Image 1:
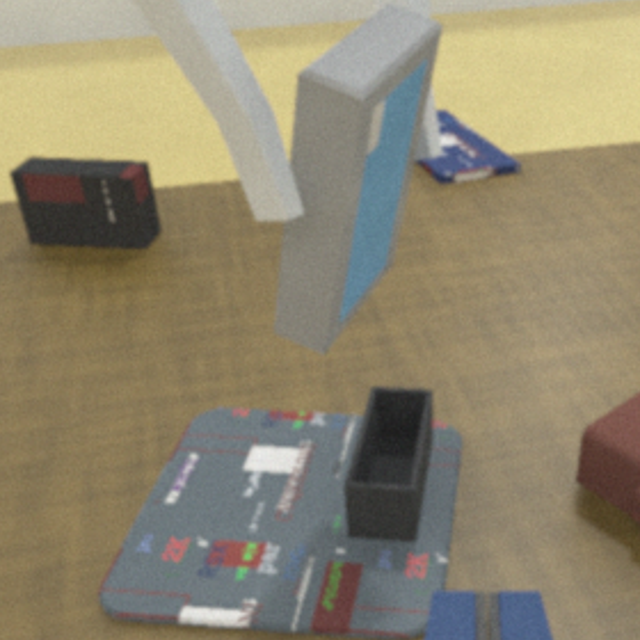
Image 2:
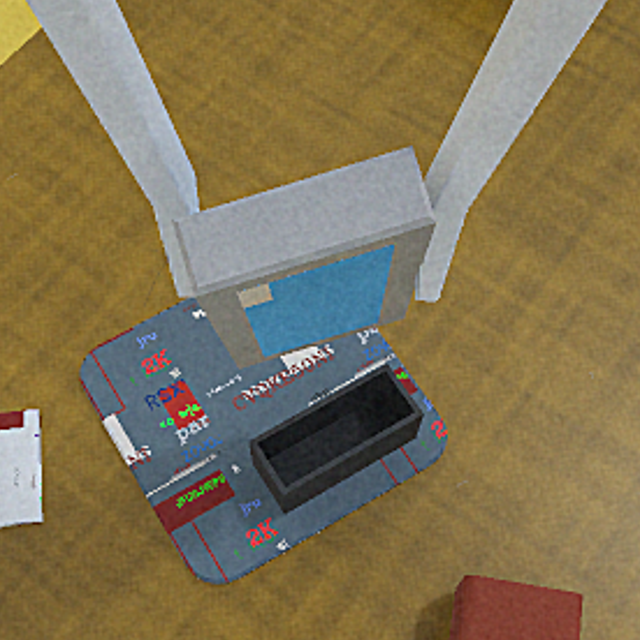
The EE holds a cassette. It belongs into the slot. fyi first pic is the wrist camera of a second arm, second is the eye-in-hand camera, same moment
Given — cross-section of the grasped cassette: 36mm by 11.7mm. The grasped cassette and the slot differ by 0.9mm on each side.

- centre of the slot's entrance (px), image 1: (391, 434)
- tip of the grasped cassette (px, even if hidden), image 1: (336, 300)
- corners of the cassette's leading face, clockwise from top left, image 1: (349, 253), (387, 269), (321, 353), (279, 335)
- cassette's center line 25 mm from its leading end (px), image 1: (351, 207)
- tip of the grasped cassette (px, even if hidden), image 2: (313, 318)
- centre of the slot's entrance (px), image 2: (336, 427)
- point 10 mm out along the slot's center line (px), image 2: (337, 411)
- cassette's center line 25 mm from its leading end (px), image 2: (309, 286)
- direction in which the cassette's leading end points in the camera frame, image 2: [0.04, 0.05, 1.00]
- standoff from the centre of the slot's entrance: 37.0 mm
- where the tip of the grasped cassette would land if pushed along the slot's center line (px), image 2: (312, 392)
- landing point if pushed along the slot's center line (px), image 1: (346, 431)

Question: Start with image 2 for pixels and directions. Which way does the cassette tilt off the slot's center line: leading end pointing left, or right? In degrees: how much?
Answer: 1° right

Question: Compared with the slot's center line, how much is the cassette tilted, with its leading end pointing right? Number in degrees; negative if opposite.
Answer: 1

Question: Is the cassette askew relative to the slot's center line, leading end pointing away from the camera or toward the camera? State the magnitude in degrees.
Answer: 16° away

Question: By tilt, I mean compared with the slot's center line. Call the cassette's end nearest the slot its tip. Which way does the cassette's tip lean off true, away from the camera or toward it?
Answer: Away

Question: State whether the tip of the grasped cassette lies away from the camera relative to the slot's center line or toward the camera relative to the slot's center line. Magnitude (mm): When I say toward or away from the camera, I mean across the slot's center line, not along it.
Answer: 9.3 mm away

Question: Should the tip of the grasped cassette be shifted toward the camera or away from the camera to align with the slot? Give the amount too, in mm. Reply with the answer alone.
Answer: 9.3 mm toward

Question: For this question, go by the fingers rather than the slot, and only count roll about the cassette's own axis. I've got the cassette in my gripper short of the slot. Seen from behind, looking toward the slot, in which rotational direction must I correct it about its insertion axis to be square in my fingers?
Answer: Clockwise

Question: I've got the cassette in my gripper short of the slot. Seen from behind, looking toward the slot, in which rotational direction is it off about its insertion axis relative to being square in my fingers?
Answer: Counter-clockwise

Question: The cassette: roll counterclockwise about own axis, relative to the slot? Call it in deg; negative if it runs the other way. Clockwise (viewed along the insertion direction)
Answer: -15

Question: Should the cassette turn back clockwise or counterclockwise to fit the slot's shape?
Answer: counterclockwise
